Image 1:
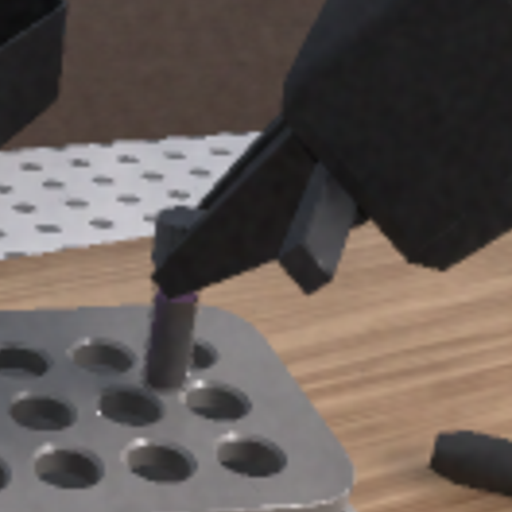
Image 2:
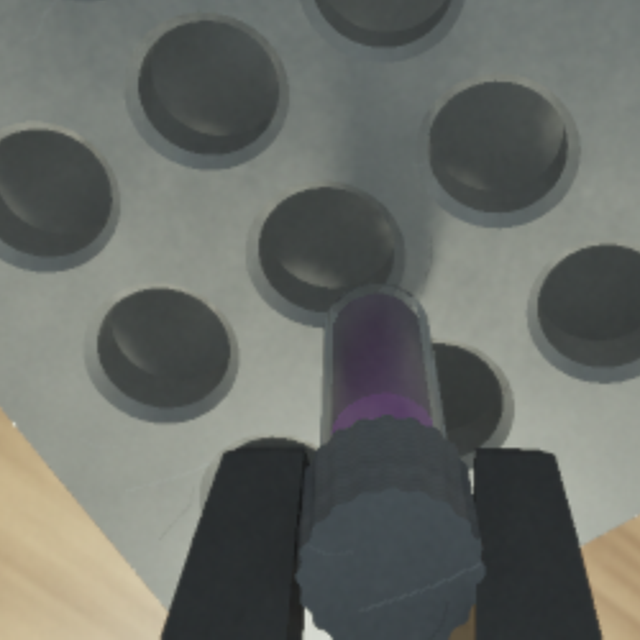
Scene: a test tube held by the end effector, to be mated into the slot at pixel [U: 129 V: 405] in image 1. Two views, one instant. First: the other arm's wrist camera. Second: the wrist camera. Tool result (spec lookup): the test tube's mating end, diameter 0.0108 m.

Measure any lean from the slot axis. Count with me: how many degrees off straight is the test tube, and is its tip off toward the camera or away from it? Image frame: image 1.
5.4 degrees, toward the camera.
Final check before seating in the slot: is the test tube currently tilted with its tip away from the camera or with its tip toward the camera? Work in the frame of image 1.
It is tilted with its tip 5.4° toward the camera.
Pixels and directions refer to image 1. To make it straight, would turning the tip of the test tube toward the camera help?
No
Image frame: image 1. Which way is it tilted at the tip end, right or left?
right
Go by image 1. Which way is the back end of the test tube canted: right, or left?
It's canted left.
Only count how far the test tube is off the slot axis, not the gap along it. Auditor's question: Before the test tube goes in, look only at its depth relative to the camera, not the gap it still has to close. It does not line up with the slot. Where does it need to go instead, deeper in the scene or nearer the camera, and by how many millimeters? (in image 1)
Nearer the camera, 5 mm
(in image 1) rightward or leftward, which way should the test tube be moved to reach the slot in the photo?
leftward
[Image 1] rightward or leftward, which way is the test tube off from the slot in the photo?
rightward
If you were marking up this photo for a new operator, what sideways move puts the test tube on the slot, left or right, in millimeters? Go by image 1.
Left, 7 mm
